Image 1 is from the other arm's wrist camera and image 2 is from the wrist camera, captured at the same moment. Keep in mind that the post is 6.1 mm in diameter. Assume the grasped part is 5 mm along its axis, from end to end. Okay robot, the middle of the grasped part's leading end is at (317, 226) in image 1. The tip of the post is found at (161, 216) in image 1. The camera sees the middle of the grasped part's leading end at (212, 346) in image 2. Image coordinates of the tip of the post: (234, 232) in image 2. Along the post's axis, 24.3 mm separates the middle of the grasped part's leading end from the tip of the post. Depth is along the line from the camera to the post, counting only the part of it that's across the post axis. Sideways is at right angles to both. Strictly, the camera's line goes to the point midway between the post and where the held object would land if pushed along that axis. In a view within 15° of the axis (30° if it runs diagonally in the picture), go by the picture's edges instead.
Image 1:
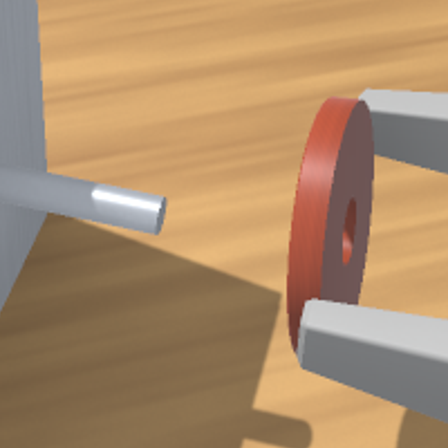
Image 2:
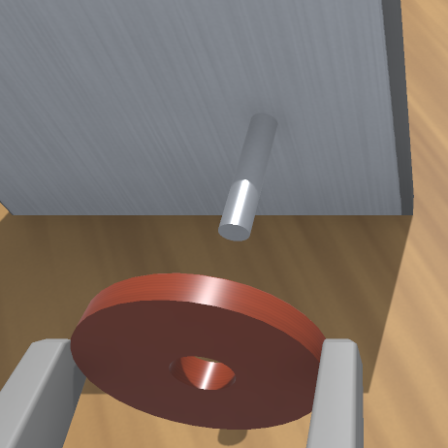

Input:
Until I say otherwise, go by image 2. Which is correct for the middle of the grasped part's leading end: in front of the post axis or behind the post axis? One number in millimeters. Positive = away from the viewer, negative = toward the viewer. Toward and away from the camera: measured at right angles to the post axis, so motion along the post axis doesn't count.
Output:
-3.0

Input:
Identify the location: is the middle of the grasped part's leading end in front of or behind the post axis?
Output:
in front

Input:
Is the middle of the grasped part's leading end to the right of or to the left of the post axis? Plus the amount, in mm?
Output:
1.5 mm right

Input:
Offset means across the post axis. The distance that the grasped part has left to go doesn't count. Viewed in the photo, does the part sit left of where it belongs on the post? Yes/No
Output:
No

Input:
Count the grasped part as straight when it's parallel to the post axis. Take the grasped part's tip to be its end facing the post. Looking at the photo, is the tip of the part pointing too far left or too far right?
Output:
It's pointing too far right.

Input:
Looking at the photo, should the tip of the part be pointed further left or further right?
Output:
It should be pointed further left.

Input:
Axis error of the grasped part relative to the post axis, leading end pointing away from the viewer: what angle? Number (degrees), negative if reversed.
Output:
7

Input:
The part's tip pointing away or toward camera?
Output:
away

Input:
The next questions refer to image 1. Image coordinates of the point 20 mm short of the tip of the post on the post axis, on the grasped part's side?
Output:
(286, 242)

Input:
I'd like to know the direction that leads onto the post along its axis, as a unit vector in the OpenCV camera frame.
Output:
[-0.97, -0.18, 0.16]

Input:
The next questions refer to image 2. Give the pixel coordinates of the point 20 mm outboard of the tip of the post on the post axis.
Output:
(207, 328)

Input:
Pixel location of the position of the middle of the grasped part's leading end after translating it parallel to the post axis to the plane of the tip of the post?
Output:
(244, 226)

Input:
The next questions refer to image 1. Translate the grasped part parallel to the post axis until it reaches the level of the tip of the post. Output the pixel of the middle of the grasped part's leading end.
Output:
(165, 195)
